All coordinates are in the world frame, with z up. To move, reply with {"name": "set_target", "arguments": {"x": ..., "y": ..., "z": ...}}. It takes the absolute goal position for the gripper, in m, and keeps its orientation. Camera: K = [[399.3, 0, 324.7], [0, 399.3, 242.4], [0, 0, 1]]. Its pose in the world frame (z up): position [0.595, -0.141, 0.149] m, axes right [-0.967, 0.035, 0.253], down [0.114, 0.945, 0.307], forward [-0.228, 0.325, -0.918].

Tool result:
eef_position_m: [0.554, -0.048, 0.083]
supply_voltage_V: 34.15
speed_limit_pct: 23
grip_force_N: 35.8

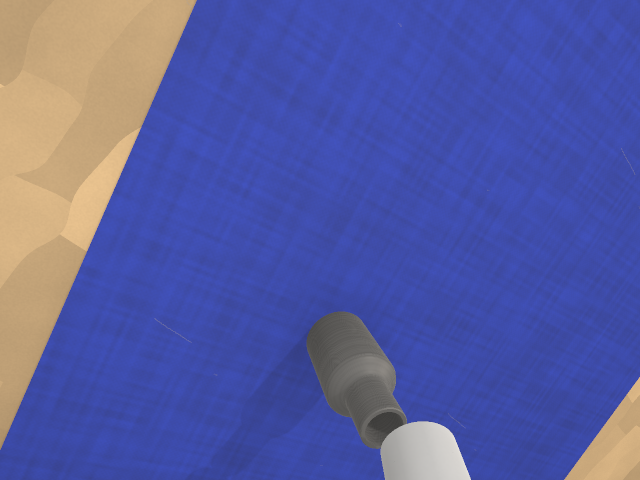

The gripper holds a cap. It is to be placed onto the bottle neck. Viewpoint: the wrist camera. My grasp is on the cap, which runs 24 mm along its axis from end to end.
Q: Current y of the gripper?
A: -0.048
